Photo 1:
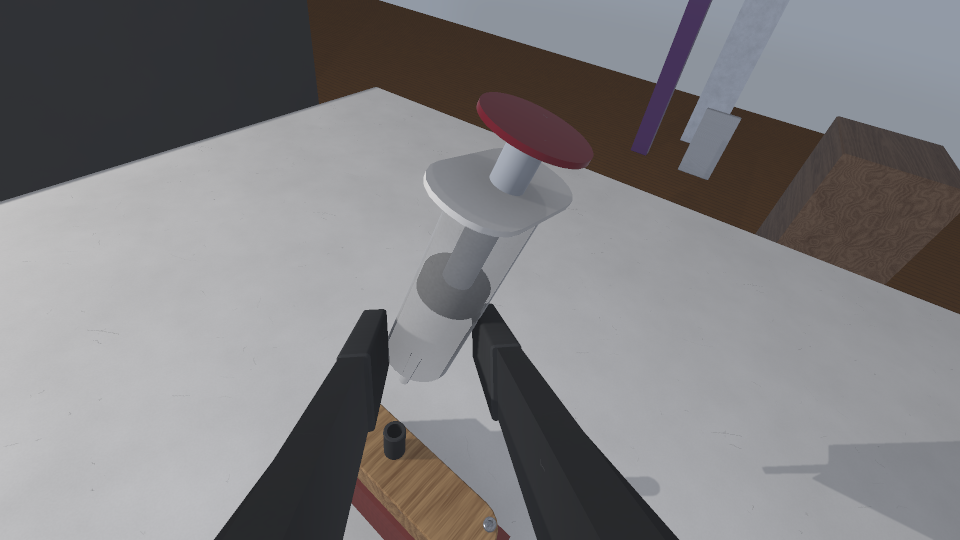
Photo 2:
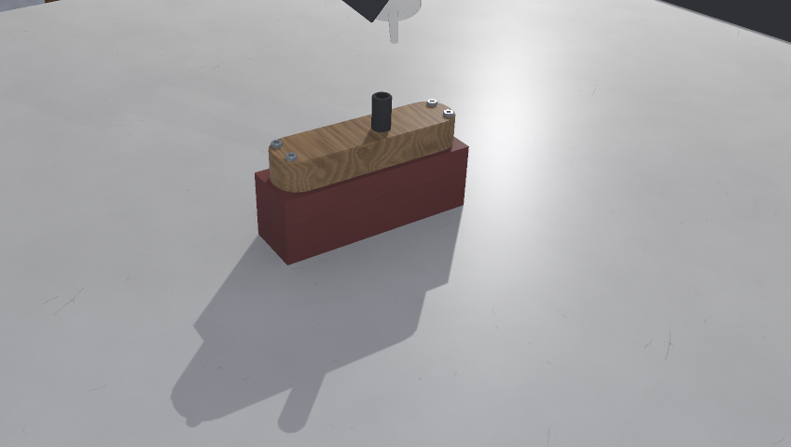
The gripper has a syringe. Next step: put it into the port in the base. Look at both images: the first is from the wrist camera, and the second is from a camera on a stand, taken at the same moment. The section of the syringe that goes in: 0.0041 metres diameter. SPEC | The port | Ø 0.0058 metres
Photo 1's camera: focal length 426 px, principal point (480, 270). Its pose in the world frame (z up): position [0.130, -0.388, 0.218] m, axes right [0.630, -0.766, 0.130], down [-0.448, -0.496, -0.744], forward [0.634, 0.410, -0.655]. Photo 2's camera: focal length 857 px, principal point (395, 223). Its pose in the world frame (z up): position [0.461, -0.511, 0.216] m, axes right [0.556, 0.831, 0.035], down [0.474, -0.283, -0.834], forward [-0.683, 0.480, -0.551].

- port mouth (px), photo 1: (394, 430)
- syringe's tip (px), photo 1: (403, 380)
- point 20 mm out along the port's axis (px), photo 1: (394, 402)
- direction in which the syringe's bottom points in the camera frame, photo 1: [-0.39, 0.69, 0.61]
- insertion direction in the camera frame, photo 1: [-0.13, 0.74, 0.66]
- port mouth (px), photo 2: (382, 95)
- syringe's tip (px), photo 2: (394, 41)
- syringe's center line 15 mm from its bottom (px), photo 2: (392, 9)
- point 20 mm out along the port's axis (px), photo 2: (383, 51)
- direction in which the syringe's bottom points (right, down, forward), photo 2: [0.04, 0.66, 0.75]
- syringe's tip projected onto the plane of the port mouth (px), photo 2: (392, 99)
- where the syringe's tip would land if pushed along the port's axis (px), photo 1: (403, 418)

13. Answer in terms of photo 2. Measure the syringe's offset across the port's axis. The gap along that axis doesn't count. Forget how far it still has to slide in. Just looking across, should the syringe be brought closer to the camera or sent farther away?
farther away

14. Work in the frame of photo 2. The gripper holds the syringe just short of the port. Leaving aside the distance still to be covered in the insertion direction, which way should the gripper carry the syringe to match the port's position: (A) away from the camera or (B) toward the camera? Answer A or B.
A

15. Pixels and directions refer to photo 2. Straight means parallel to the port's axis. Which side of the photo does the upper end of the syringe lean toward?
The left.

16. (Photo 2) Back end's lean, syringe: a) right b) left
b

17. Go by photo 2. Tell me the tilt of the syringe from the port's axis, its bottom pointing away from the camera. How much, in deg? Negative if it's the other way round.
15

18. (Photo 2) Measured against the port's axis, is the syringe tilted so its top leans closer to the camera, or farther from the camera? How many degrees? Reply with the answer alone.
closer, 15 degrees

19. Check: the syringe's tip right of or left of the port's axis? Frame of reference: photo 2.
right
